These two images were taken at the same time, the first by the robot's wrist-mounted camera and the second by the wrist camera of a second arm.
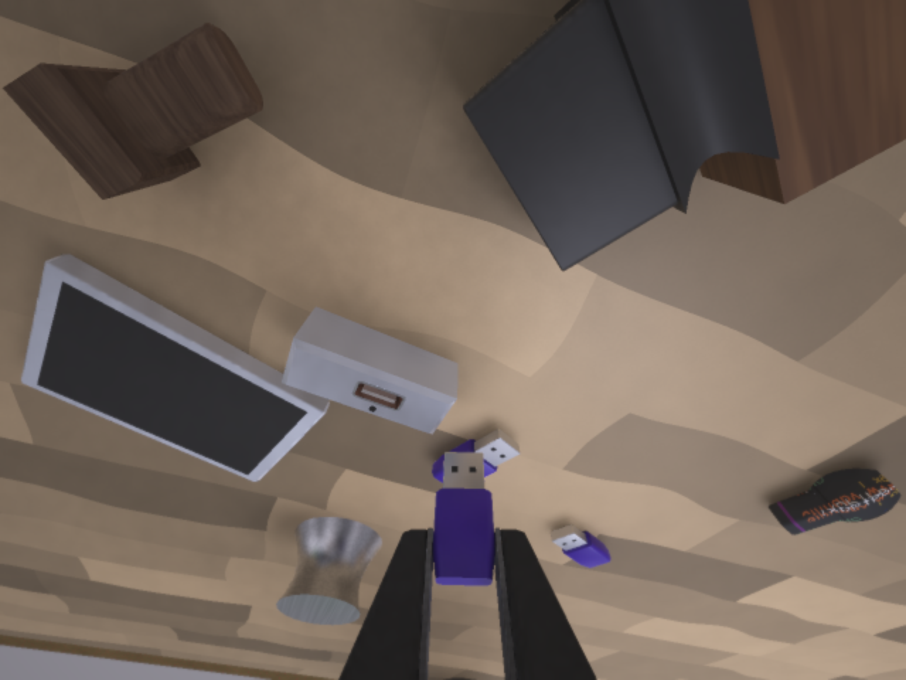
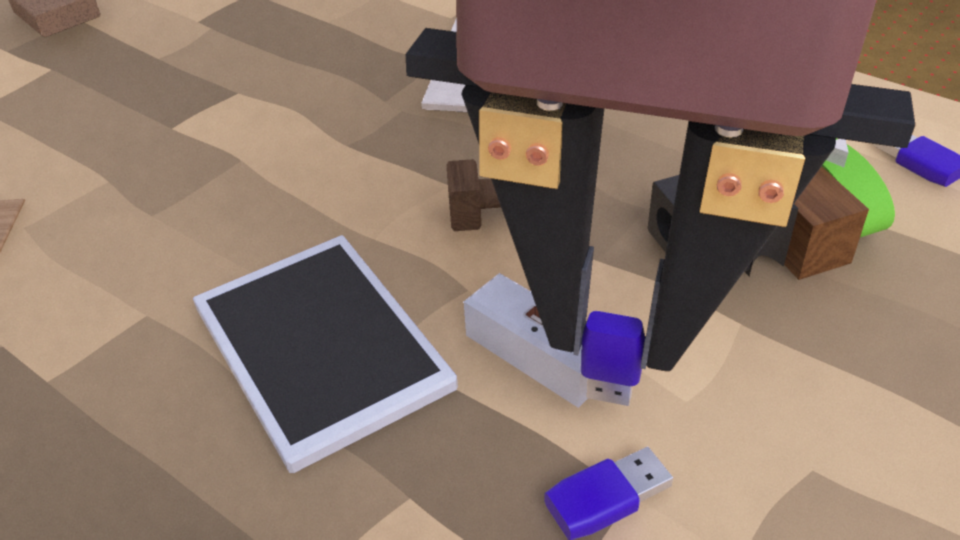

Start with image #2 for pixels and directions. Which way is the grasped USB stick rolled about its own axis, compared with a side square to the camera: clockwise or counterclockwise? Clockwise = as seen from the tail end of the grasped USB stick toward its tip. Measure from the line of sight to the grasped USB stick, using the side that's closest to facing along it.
Clockwise
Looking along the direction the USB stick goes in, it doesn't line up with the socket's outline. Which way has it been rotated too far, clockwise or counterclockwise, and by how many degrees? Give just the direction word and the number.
counterclockwise 26.1
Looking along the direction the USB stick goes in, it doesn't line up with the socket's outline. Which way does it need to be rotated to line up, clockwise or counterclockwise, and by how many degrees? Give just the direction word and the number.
clockwise 26.1
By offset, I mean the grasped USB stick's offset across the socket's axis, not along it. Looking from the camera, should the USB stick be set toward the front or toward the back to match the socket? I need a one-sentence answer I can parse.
It should be set toward the back.
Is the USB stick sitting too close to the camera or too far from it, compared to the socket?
Too close
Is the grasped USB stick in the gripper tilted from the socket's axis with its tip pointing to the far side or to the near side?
Far side
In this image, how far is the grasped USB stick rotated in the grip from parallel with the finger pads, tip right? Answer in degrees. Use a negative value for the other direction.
1.3
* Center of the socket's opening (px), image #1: (378,396)
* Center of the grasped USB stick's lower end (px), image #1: (463,455)
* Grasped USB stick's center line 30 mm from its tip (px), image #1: (463,566)
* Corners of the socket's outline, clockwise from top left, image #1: (359,382), (403,398), (397,409), (354,394)
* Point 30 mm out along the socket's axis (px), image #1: (348,501)
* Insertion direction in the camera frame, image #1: [0.03, -0.57, 0.82]
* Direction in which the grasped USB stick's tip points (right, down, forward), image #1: [0.02, -0.66, 0.75]
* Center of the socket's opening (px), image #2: (545,319)
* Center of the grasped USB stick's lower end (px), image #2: (609,395)
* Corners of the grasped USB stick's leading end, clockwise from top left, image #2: (589,385), (632,393), (629,406), (586,398)
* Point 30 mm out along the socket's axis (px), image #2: (546,245)
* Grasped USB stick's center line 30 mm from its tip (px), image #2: (614,331)
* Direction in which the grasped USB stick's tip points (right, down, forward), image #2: [0.07, 0.65, 0.76]
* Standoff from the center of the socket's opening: 0.4 mm
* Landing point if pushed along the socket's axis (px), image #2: (609,396)
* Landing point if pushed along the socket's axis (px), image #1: (463,454)
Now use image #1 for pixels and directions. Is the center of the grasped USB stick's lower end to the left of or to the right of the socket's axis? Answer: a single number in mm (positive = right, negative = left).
26.8
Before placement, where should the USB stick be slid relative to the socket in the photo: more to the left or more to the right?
It should be slid more to the left.
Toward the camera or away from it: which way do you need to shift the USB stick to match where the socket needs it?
Toward
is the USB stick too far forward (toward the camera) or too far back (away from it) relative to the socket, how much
too far back, 21.4 mm
